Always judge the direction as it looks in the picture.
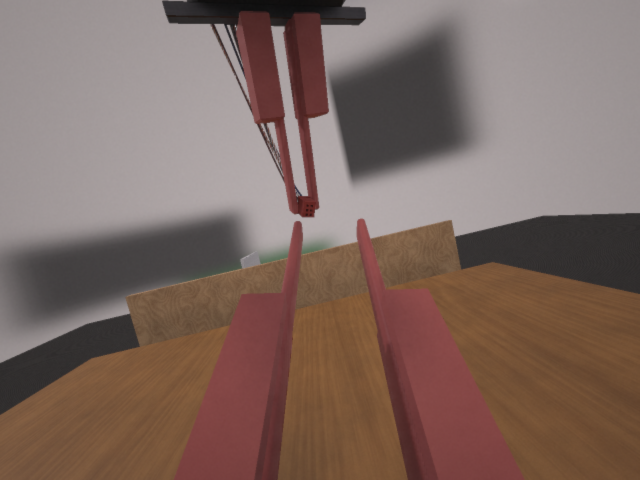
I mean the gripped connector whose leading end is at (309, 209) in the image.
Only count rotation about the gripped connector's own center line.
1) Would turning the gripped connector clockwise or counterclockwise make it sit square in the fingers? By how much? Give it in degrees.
Counterclockwise, 14°
